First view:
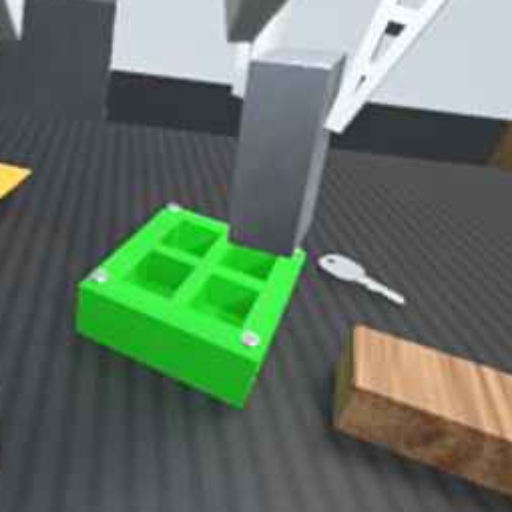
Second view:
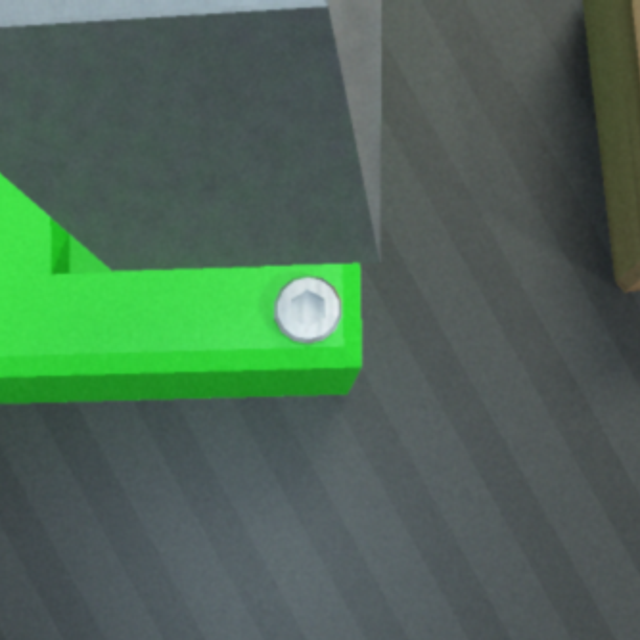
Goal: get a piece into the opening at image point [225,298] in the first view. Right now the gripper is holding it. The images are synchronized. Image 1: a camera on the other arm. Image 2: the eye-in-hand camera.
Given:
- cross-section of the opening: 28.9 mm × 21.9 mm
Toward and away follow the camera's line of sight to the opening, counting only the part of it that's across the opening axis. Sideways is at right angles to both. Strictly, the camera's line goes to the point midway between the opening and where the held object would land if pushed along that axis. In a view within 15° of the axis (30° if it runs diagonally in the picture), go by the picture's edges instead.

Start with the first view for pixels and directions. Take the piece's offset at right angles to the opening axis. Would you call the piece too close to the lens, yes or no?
Yes

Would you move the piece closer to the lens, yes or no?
No

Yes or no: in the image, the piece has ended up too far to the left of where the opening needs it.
No

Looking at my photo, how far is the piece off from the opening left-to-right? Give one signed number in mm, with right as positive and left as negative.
+8 mm

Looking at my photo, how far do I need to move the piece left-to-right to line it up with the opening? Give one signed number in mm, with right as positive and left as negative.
-8 mm

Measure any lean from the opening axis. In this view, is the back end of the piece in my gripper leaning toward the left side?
Yes

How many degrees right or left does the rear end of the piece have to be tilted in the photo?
7° right.

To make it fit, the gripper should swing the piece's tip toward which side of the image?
Left
